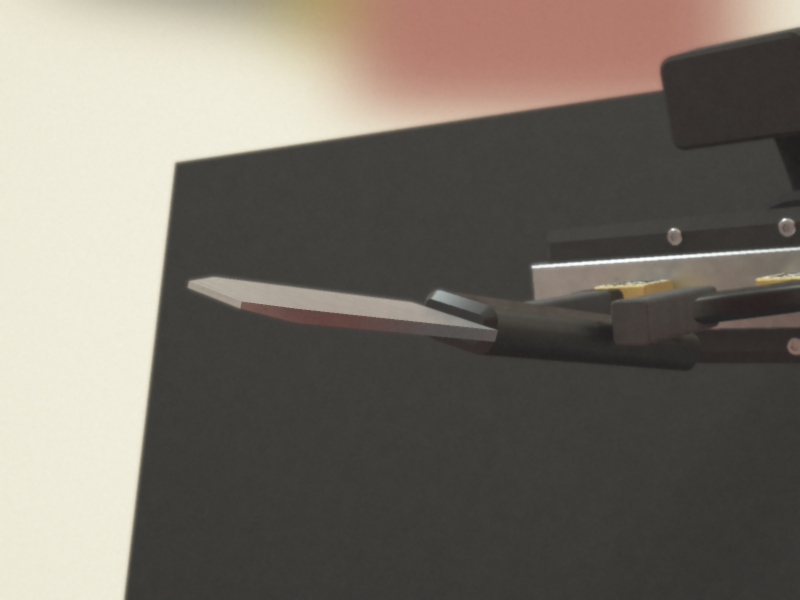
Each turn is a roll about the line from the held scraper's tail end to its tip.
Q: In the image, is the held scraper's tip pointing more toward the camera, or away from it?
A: Toward
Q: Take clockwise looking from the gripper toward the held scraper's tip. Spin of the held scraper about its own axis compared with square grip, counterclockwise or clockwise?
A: Counterclockwise
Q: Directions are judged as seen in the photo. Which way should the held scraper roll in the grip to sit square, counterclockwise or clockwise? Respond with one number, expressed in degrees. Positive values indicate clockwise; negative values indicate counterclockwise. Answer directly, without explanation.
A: -16
